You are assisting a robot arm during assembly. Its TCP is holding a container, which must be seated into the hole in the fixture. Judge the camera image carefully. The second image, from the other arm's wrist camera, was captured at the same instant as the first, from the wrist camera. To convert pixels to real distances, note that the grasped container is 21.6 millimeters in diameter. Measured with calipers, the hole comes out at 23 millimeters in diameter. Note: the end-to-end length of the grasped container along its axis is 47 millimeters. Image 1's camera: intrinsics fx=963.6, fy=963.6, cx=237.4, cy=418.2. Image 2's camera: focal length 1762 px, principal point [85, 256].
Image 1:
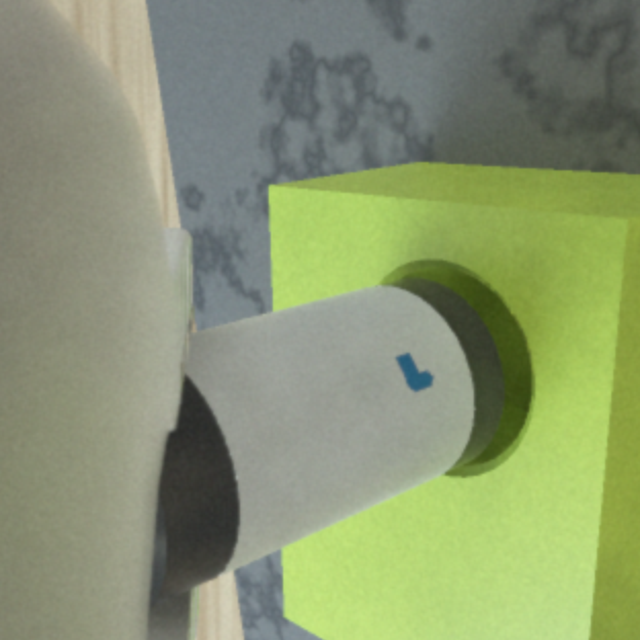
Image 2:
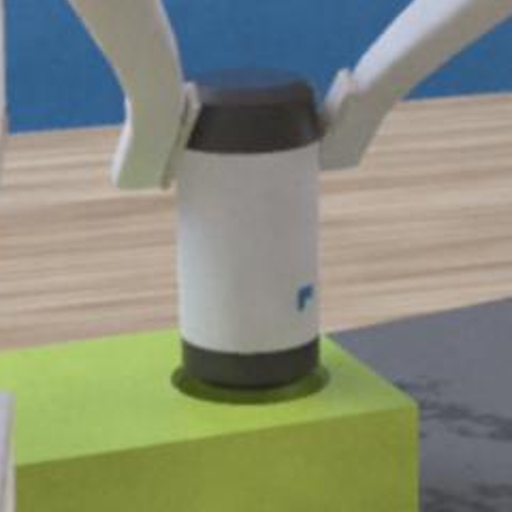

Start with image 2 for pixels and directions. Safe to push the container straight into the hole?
Yes. It's lined up and straight, so guide it straight in.
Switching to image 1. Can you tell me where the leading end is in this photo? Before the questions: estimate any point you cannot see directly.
[433, 370]
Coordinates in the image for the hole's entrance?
[438, 370]
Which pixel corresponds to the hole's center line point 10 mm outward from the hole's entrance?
[377, 392]
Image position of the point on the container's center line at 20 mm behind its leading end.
[303, 417]
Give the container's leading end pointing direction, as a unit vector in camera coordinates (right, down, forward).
[0.77, -0.26, 0.59]
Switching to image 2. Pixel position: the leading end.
[250, 372]
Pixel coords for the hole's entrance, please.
[250, 377]
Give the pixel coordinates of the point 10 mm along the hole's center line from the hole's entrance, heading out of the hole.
[248, 316]
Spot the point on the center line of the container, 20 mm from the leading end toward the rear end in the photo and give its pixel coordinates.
[248, 249]
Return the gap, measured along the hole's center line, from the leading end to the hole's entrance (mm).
1 mm
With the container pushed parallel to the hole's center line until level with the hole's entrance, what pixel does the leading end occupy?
[250, 376]
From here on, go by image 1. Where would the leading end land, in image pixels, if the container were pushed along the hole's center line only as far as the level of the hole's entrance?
[438, 369]
